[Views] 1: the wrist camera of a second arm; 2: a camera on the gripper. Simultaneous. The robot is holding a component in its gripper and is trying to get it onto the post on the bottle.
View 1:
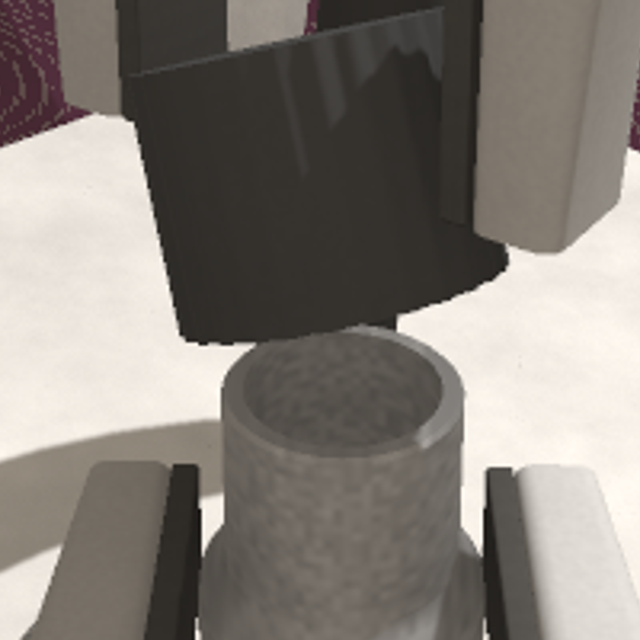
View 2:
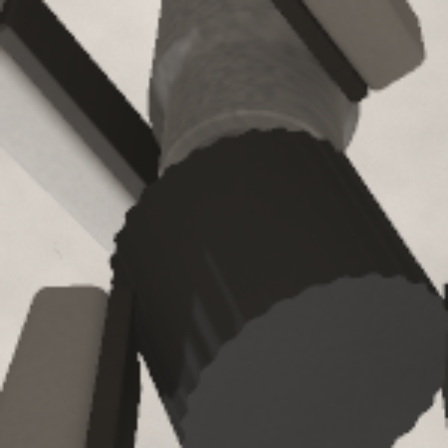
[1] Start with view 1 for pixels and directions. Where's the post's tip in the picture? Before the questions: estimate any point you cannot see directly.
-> [342, 386]

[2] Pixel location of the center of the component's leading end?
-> [344, 296]

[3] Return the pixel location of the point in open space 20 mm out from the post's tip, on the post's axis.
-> [344, 169]

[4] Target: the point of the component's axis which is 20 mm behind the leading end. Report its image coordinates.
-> [291, 50]

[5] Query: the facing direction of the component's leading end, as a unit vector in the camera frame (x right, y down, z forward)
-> [0.21, 0.98, 0.00]

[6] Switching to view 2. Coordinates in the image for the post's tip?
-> [252, 195]

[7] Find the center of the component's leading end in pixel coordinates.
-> [238, 236]

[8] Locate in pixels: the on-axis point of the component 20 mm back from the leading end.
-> [319, 383]

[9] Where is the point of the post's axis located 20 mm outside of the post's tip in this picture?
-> [249, 313]

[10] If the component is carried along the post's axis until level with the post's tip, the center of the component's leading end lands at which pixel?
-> [240, 182]

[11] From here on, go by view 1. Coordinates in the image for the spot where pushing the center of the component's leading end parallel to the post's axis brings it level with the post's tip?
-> [344, 400]

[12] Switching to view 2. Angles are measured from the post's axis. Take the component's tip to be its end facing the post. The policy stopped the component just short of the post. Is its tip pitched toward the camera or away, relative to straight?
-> Its tip is pitched toward the camera.

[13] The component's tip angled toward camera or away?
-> toward

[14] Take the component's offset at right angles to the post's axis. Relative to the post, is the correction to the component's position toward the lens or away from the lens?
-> Away from the lens

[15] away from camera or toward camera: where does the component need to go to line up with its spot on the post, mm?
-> away from camera, 1.5 mm

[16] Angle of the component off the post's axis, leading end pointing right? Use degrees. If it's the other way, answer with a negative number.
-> -22

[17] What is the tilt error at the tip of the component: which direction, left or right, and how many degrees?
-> Left, 22°

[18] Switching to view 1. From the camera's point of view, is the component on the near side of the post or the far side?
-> The near side.

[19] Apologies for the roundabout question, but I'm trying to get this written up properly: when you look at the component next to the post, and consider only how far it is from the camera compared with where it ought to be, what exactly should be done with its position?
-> Move it farther from the camera
